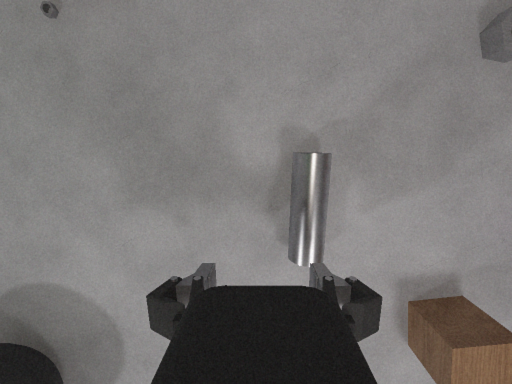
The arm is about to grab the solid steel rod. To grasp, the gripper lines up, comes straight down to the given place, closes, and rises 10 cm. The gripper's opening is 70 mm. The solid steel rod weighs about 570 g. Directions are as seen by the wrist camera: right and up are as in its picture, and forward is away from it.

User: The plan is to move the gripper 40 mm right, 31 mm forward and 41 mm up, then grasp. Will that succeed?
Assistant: Yes

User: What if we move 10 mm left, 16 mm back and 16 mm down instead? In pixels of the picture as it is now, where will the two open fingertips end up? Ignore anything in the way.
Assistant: (197, 307) and (300, 308)

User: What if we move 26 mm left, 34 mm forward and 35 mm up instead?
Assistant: (194, 223) and (271, 222)

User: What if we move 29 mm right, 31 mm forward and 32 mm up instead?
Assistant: (254, 226) and (332, 226)

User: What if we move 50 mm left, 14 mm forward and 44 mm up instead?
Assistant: (158, 215) and (244, 214)

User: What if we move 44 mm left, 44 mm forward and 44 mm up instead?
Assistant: (178, 211) and (251, 211)
